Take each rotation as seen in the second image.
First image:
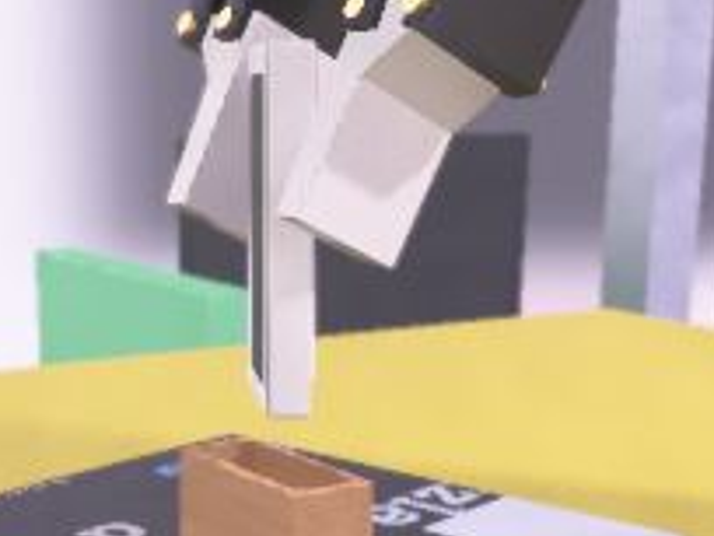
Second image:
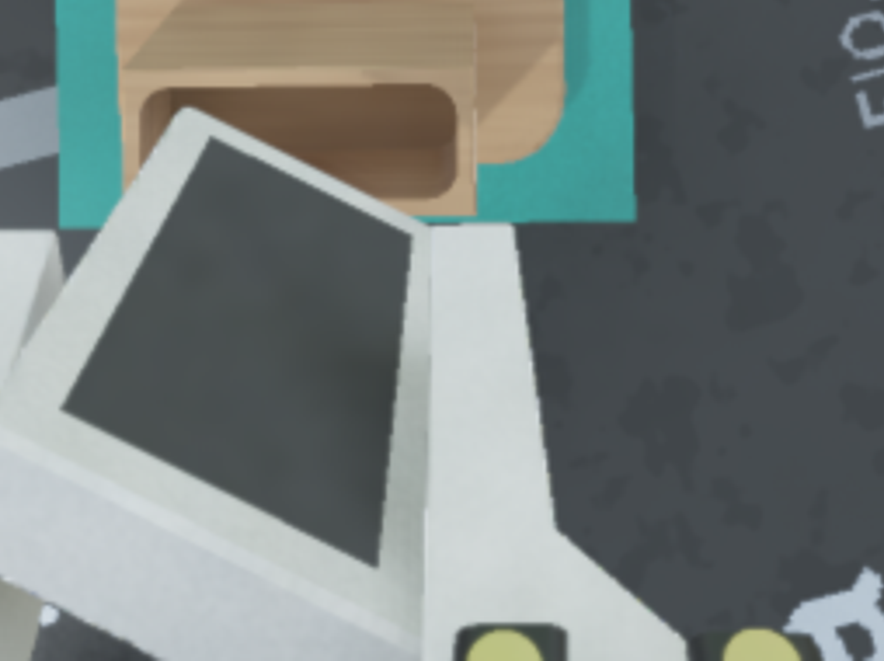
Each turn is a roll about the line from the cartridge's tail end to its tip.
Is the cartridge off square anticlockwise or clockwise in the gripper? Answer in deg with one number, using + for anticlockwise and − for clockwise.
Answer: -27

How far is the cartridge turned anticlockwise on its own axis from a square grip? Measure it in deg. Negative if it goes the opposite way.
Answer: -27
